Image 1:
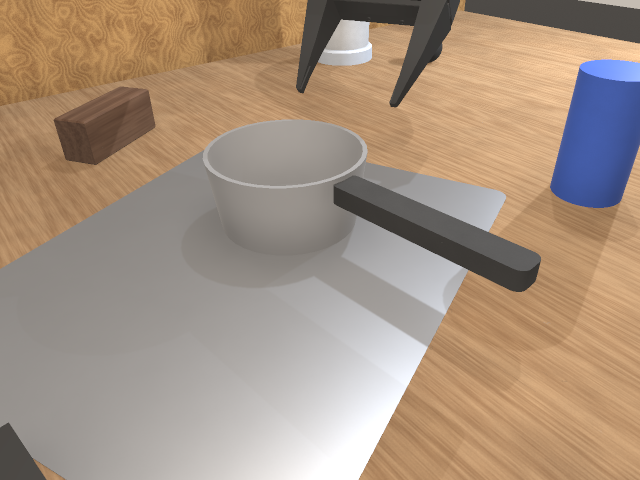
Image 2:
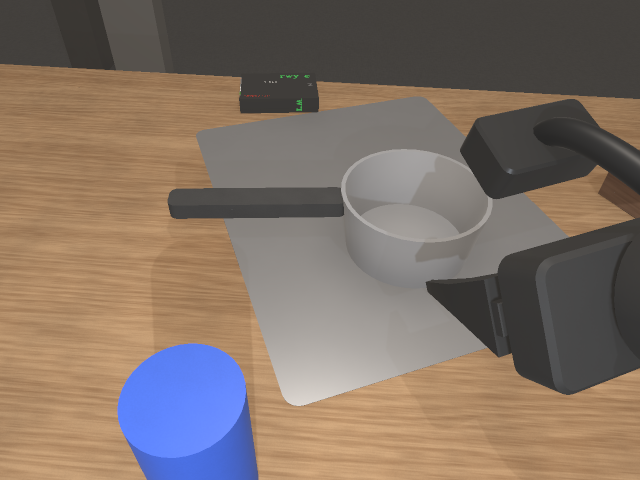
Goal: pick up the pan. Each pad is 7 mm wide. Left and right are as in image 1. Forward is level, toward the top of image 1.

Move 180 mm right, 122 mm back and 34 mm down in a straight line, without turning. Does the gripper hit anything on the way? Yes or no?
Yes
